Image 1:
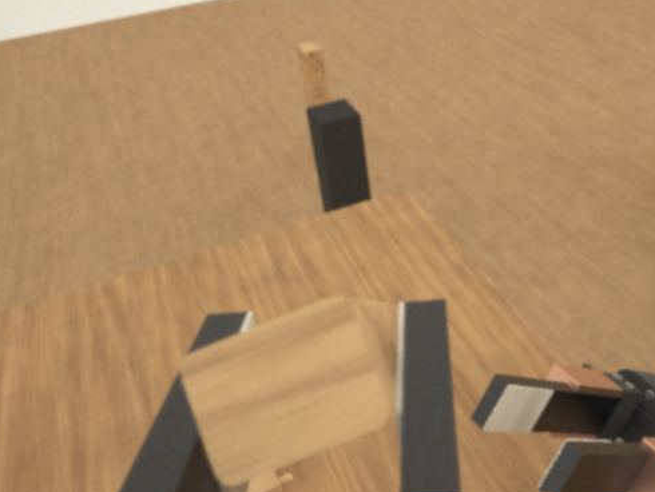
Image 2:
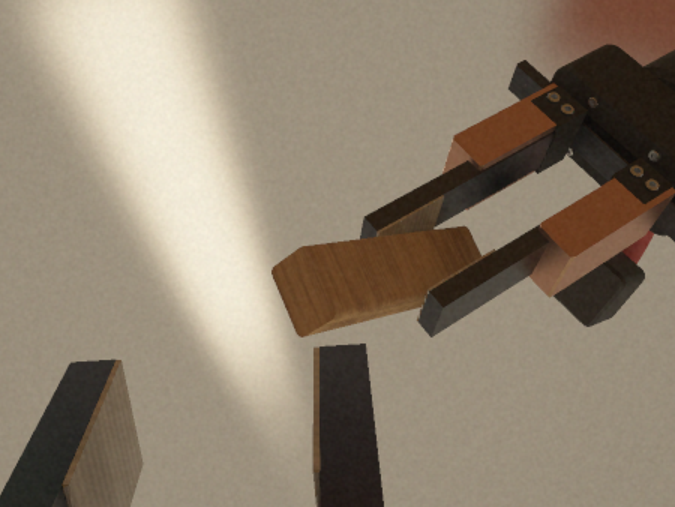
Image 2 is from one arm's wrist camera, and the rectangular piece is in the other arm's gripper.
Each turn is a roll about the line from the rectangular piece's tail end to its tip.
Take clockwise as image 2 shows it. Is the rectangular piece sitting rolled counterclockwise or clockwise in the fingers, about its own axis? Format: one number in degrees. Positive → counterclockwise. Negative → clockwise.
-18
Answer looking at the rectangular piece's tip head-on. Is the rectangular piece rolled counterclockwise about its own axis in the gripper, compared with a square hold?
No
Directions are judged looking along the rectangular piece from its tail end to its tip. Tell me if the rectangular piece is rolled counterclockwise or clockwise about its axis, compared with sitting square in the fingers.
Counterclockwise
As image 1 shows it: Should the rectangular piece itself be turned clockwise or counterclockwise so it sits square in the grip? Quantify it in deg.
Clockwise, 18°
